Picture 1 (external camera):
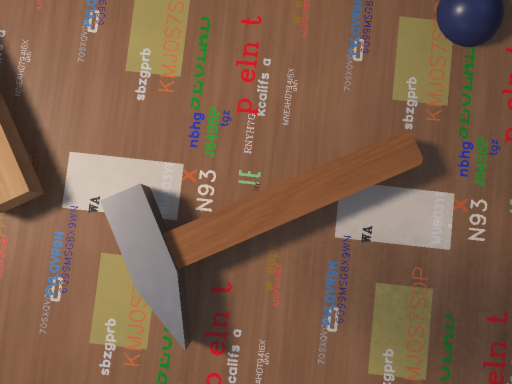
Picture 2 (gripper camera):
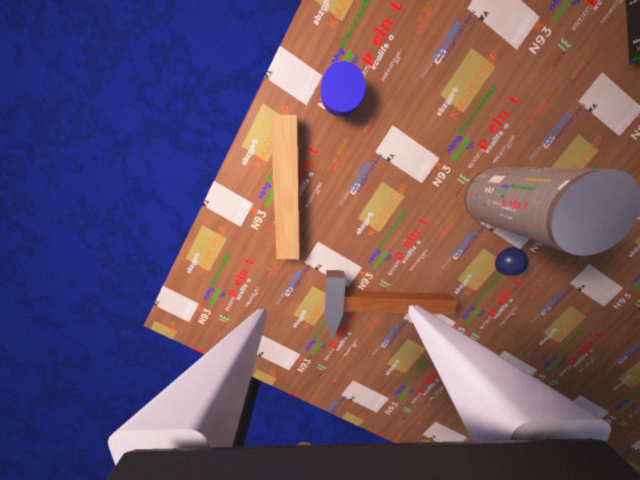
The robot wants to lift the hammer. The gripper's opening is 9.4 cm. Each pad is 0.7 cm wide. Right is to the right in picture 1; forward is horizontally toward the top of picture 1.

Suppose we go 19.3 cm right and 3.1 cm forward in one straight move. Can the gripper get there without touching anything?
Yes.
